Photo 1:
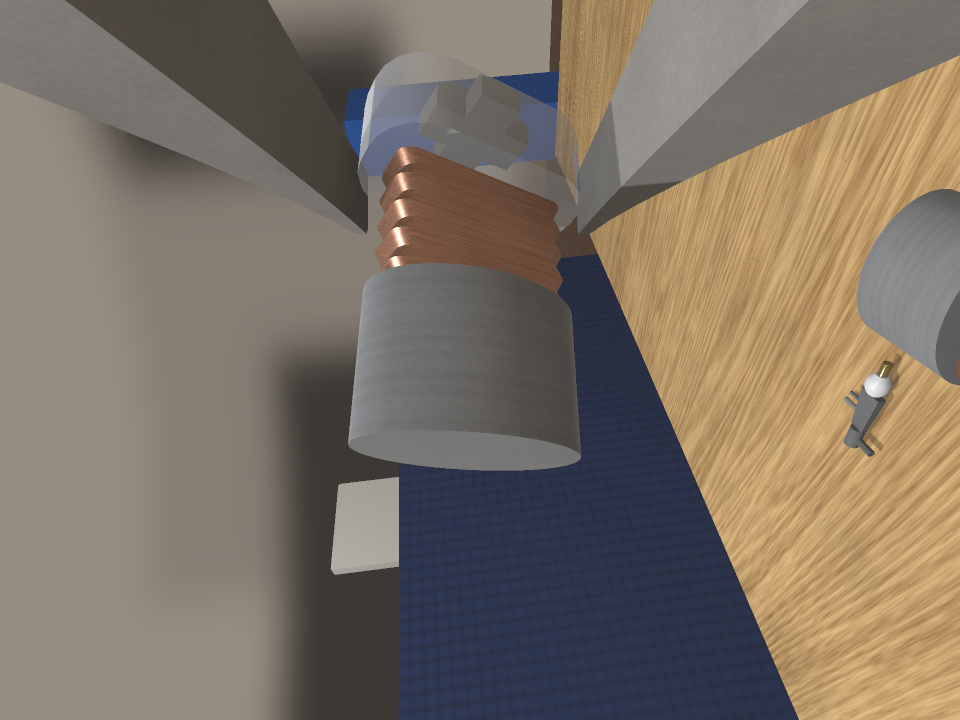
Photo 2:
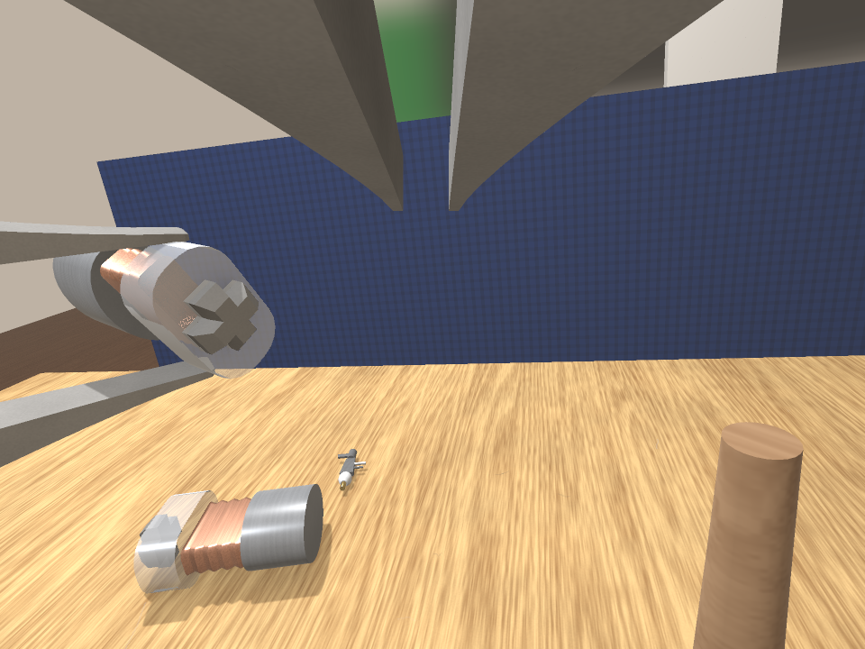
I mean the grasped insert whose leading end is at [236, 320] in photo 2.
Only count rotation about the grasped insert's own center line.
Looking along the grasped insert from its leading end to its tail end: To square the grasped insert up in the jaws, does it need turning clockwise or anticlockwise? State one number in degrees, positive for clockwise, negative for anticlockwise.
30.4
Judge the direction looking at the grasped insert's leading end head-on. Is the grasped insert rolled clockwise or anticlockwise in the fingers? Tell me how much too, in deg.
anticlockwise, 30.4 degrees
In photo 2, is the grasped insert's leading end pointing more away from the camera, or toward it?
toward
